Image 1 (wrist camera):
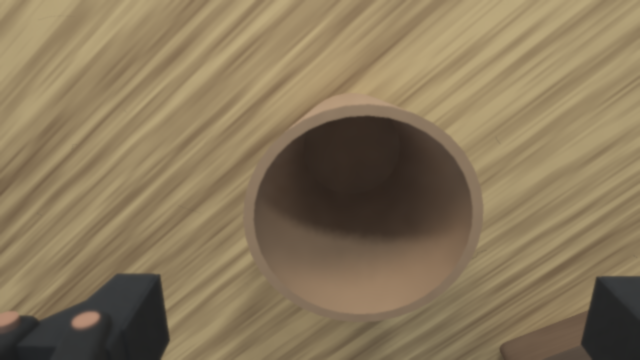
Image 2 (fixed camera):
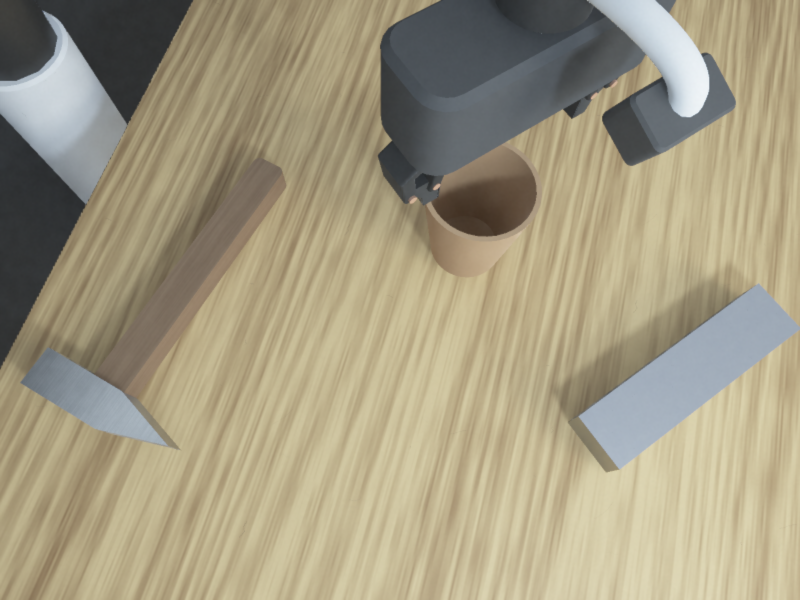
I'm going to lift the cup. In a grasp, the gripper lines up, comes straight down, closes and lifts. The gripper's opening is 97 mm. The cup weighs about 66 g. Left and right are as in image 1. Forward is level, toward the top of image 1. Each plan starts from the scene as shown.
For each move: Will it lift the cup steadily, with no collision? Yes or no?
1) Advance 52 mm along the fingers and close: Yes
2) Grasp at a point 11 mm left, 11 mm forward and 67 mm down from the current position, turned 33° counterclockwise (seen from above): Yes
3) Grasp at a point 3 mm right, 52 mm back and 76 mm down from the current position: No
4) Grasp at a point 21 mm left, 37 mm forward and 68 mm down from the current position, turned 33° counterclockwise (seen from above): No
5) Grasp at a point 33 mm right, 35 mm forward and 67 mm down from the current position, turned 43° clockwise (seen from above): No
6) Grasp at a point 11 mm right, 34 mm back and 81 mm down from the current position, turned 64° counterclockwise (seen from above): No
